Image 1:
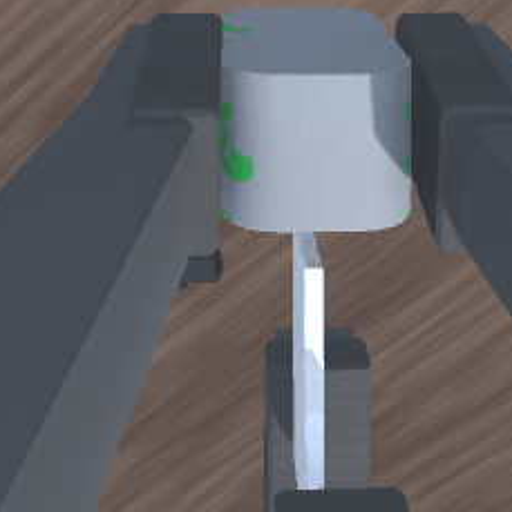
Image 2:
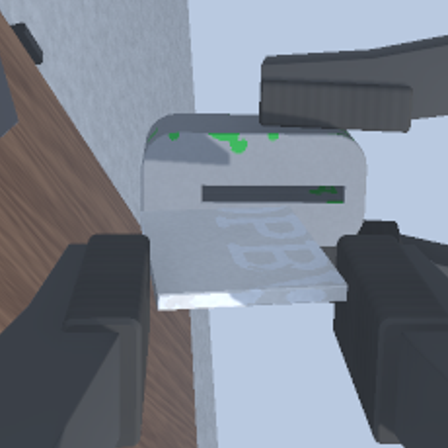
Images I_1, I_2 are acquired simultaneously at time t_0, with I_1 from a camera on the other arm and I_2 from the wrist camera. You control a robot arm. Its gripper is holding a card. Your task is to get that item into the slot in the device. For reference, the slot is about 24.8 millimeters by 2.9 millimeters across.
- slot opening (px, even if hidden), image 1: (313, 177)
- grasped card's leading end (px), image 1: (306, 237)
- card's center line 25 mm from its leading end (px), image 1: (307, 445)
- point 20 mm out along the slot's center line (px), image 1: (312, 347)
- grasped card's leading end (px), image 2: (215, 214)
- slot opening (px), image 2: (272, 194)
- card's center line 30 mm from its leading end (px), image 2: (251, 291)
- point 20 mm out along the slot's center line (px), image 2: (286, 233)
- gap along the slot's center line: 11 mm
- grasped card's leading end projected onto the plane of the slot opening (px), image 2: (213, 193)
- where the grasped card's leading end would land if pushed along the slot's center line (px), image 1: (306, 149)

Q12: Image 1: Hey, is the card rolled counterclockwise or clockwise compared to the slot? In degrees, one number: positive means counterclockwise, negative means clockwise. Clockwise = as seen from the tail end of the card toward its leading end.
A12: 0

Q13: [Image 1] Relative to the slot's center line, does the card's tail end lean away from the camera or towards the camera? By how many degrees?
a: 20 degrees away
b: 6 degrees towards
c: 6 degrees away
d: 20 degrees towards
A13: b

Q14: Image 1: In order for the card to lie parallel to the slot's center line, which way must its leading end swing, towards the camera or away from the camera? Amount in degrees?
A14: towards, 6 degrees

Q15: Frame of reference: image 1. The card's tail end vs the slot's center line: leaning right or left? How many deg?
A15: right, 1 degree

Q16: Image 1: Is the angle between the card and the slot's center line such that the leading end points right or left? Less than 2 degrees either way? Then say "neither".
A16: neither

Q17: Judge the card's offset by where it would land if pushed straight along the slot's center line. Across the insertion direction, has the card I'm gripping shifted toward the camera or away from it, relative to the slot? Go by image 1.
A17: It has shifted away from the camera.
